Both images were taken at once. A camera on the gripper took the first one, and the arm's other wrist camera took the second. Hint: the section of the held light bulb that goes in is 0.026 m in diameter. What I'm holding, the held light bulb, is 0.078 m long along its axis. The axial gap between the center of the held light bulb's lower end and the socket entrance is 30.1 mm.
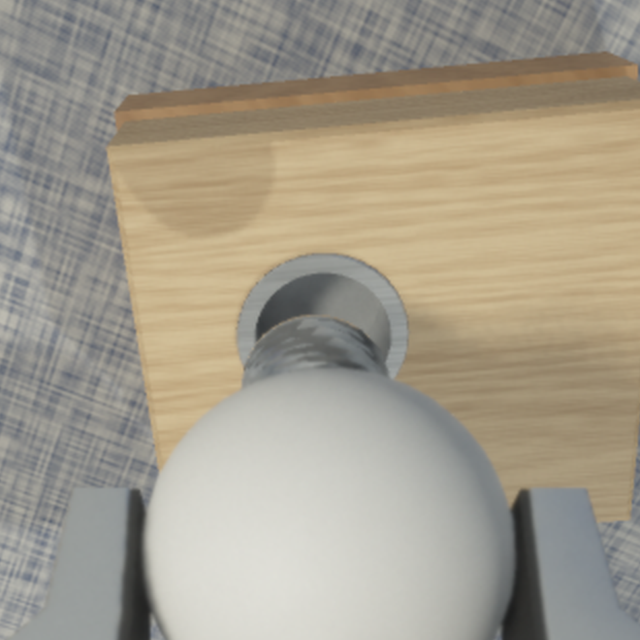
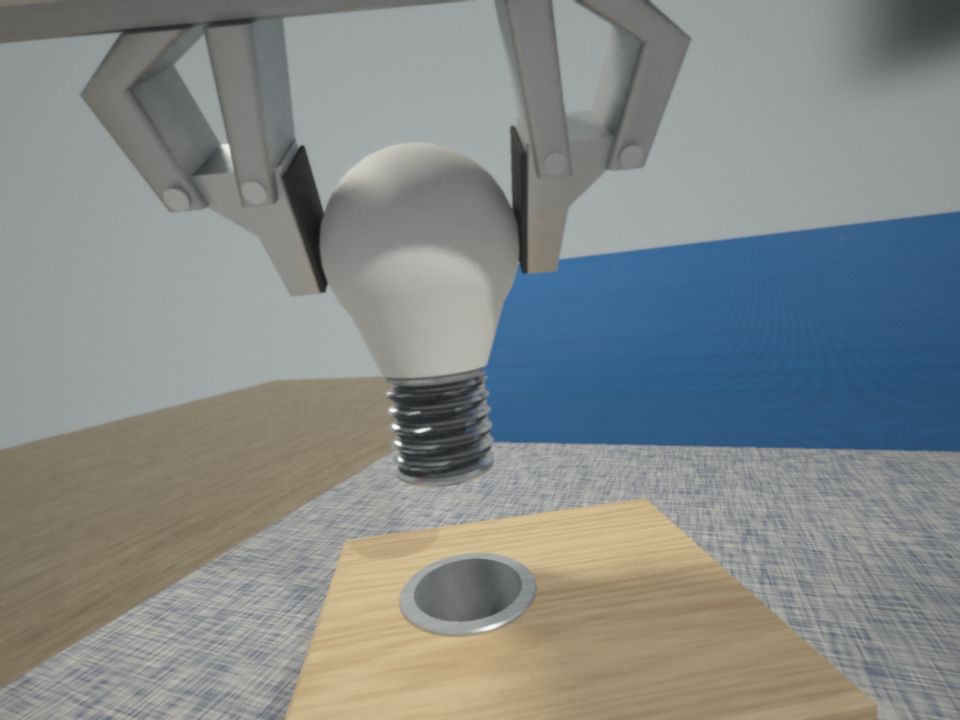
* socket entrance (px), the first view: (322, 339)
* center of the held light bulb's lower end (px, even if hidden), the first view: (314, 381)
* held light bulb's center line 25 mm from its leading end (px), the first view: (319, 446)
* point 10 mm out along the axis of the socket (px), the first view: (324, 358)
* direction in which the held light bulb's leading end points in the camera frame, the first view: [0.00, -0.50, 0.87]
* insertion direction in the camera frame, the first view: [0.00, -0.50, 0.87]
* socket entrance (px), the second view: (467, 586)
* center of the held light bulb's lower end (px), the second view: (445, 469)
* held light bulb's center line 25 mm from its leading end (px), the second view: (435, 372)
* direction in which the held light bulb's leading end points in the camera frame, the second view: [0.10, 0.99, 0.12]
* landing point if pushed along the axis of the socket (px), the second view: (457, 580)
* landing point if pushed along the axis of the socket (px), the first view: (309, 322)
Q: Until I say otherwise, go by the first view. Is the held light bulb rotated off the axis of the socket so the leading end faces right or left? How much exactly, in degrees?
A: 0 degrees
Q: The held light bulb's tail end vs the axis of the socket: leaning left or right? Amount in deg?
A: 0 degrees
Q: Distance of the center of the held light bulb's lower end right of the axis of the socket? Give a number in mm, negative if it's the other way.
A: -2.3
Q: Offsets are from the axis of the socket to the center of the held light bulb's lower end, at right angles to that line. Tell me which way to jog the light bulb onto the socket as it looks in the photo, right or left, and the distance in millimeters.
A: Right, 2.3 millimeters
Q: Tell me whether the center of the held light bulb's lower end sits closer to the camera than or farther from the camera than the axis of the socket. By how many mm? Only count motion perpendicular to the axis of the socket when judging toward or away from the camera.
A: 3.9 mm closer
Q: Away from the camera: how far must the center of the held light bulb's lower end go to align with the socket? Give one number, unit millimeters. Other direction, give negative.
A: 3.9
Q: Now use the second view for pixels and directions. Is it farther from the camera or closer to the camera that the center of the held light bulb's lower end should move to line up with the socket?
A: closer
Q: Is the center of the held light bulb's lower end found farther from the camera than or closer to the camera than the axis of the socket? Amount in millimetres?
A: 3.8 mm farther
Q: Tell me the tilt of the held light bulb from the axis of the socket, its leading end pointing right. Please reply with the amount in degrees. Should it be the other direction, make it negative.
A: 0
